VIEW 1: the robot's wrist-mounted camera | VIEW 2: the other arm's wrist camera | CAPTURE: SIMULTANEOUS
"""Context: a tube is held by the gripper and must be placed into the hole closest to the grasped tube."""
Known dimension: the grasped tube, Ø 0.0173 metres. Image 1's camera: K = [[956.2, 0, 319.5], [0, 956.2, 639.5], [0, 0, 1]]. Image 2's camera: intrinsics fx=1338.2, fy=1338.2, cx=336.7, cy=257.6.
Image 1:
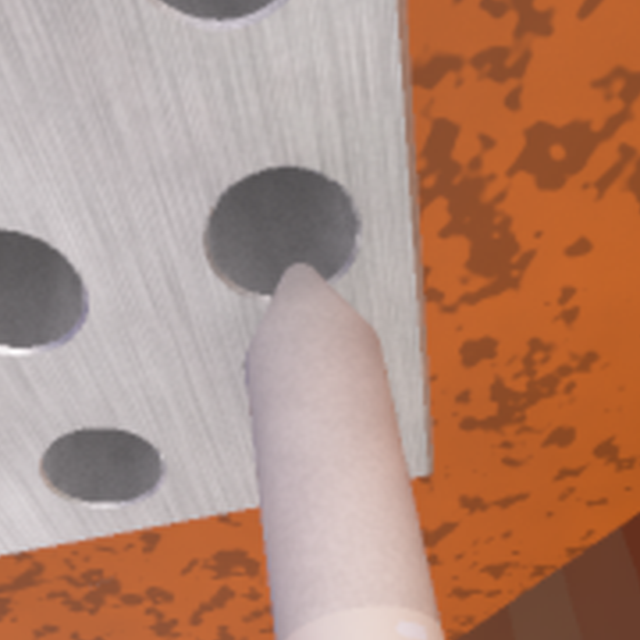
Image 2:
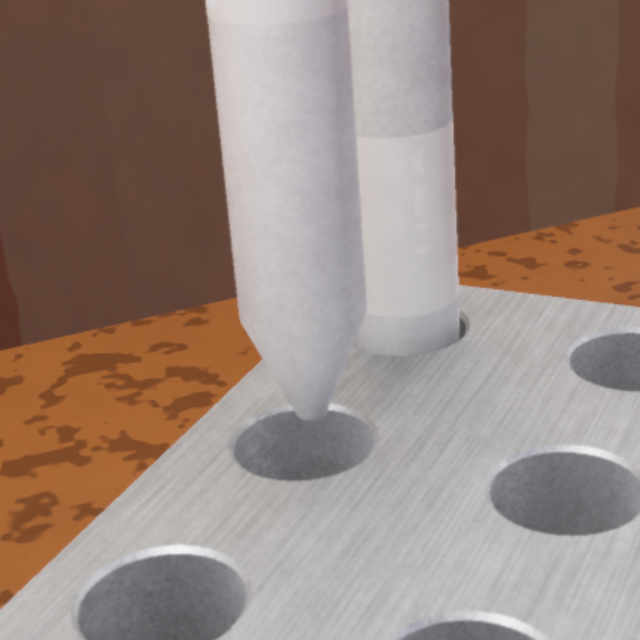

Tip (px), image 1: (299, 276)
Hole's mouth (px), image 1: (283, 239)
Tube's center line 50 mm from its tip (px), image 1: (351, 595)
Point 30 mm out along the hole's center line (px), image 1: (310, 415)
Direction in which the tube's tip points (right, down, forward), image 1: [-0.12, -0.87, 0.48]
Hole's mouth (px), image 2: (303, 439)
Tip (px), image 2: (311, 412)
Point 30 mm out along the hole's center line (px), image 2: (285, 236)
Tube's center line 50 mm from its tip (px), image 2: (282, 61)
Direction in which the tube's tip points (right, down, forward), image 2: [0.07, 0.92, 0.39]
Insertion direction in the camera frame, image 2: [0.07, 0.92, 0.39]
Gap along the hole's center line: 1.3 mm
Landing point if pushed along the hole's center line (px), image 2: (312, 420)
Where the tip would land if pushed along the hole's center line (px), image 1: (298, 269)
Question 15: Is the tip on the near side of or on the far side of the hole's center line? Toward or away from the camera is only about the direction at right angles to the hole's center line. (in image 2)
Far side
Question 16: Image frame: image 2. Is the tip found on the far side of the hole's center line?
Yes
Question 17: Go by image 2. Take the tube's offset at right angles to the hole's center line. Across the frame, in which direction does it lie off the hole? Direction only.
right
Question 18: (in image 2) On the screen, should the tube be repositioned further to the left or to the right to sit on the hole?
It should be repositioned further to the left.
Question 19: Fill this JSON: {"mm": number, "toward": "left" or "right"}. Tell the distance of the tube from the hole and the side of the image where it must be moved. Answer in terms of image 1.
{"mm": 1.3, "toward": "left"}
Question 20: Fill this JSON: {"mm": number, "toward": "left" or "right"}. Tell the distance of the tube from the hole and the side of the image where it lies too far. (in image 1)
{"mm": 1.3, "toward": "right"}
